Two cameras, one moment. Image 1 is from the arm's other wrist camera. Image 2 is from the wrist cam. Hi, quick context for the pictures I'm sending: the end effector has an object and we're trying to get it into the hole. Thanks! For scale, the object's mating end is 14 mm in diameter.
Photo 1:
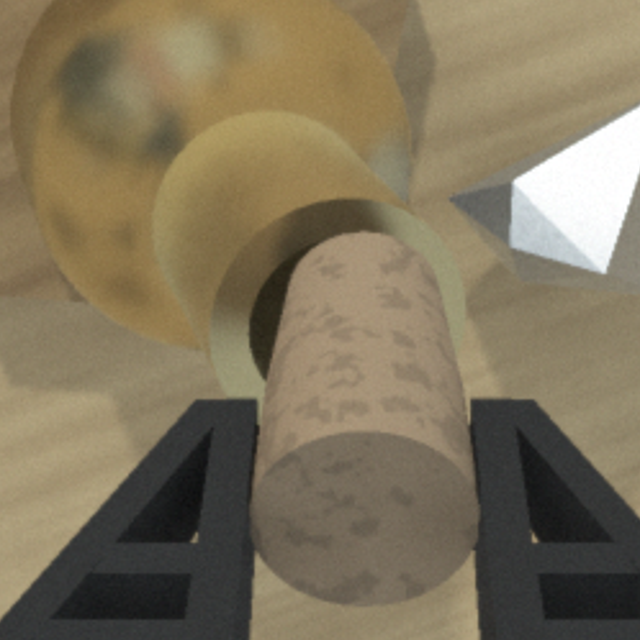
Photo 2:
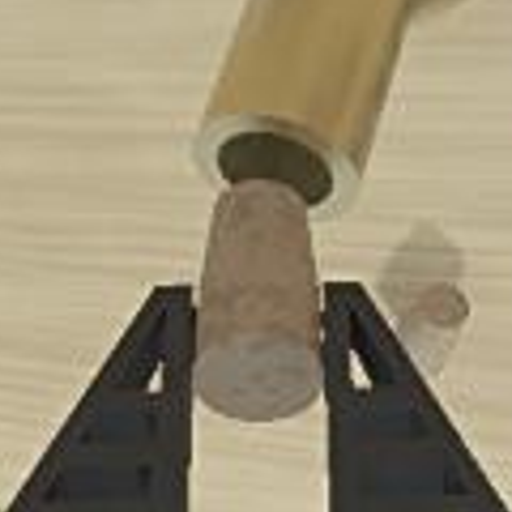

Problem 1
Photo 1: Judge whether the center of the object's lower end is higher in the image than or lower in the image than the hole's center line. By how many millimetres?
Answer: 3.8 mm higher
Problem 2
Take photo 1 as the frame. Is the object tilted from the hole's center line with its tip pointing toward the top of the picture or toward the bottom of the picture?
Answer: up
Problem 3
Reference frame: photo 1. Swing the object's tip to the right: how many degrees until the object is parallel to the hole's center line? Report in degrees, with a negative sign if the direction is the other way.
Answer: -15
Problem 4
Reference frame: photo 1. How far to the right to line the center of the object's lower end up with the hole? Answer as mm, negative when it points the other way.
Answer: -0.8
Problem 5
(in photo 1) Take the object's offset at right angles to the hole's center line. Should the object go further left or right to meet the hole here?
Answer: left
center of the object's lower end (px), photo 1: (363,297)
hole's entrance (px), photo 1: (339,326)
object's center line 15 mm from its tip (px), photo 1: (364,415)
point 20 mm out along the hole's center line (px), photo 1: (414,429)
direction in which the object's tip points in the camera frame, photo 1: [0.01, -0.63, 0.78]
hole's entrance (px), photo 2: (274,171)
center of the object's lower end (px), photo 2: (259,215)
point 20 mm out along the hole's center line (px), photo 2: (228,308)
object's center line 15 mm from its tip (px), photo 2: (259,304)
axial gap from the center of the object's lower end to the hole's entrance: 4.1 mm
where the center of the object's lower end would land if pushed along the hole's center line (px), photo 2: (268,189)
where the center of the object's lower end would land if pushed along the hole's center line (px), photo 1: (349,280)
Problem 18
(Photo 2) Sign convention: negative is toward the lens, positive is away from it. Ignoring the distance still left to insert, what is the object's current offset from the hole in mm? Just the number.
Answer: 3.9
